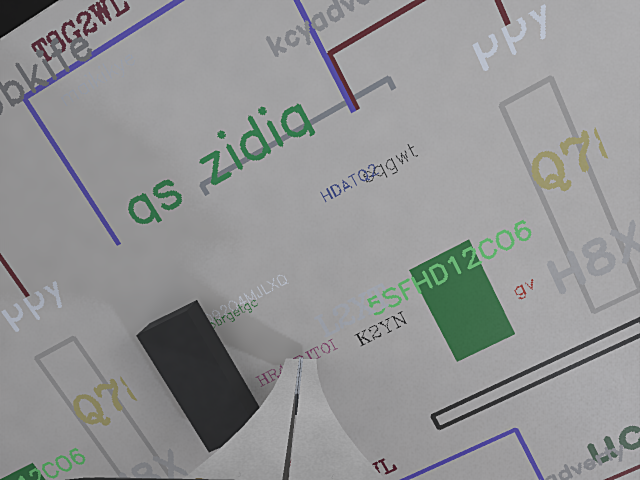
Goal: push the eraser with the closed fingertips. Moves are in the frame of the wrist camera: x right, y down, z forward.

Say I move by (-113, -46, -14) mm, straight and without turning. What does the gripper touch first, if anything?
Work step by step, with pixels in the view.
Path of the gripper's tip: (301, 367) to (5, 258)
Height above the table: 4 mm to 11 mm
After 28 mm, a finger hits the eraser at (217, 363).
Answer: The eraser
